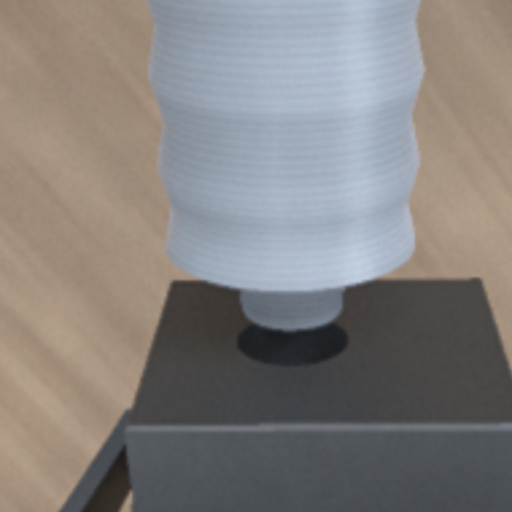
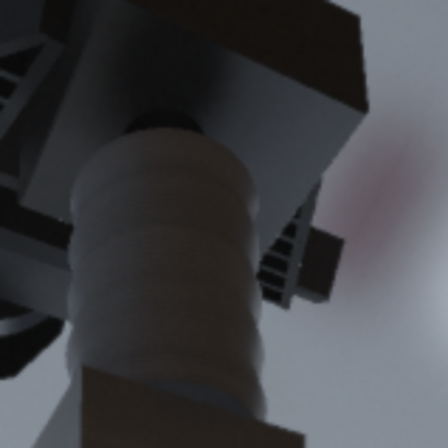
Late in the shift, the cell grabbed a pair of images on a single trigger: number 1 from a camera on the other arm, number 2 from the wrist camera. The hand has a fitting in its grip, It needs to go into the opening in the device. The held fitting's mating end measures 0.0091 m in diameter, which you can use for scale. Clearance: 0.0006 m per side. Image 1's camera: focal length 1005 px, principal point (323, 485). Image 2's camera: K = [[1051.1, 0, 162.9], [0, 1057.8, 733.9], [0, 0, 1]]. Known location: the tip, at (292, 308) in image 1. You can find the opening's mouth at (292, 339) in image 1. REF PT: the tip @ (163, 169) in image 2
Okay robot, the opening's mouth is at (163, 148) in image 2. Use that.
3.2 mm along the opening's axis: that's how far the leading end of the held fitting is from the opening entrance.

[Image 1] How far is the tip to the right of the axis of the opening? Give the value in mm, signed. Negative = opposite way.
0

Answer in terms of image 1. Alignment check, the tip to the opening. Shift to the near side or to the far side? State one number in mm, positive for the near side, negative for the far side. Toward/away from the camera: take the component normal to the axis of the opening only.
0

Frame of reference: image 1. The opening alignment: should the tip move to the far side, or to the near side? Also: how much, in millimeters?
0 mm
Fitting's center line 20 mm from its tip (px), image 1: (286, 76)
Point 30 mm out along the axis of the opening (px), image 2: (164, 353)
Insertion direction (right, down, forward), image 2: [0.00, -0.94, 0.35]
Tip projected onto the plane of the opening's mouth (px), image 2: (163, 149)
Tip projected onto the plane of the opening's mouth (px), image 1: (293, 340)
